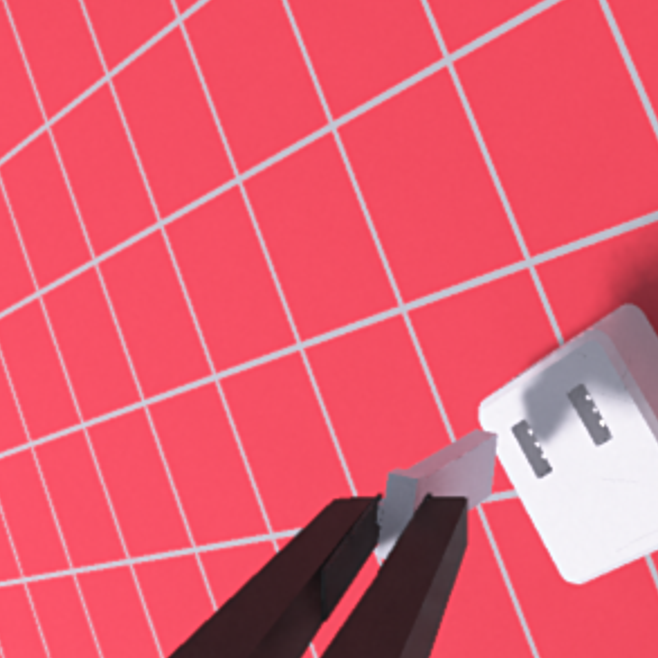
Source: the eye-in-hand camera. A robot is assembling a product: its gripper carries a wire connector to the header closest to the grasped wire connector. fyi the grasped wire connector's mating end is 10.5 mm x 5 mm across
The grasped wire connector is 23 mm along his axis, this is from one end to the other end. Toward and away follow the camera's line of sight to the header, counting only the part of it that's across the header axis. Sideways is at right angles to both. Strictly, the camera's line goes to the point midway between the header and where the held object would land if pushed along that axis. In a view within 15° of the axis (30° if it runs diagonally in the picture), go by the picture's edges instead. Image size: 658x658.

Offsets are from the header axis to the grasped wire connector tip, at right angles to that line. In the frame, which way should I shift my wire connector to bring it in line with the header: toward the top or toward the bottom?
bottom
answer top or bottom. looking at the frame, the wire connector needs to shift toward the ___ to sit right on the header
bottom
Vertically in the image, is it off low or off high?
High
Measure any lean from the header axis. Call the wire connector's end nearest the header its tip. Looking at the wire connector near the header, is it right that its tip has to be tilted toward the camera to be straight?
Yes
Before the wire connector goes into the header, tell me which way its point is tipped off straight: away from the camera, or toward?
Away
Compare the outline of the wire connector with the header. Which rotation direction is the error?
Clockwise
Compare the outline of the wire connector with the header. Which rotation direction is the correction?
Counterclockwise
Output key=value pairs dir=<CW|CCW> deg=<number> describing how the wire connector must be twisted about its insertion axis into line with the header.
dir=CCW deg=36
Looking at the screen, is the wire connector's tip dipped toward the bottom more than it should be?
Yes
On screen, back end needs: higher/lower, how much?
Lower, 4°
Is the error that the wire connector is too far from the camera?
Yes
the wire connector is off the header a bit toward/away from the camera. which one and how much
away, 1 mm
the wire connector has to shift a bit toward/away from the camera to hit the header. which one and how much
toward, 1 mm
